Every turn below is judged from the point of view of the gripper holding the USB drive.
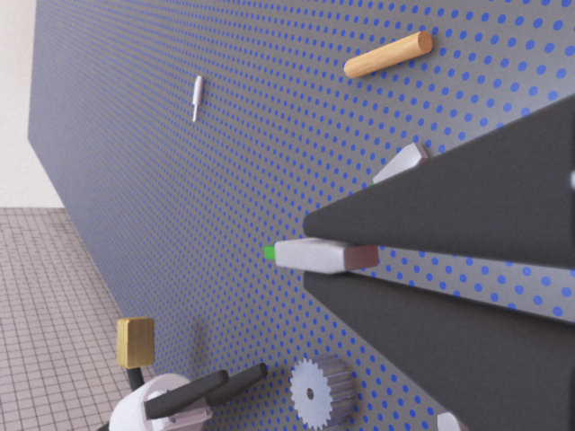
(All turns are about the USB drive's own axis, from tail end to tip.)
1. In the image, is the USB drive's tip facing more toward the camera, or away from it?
away

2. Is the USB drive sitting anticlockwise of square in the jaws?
yes
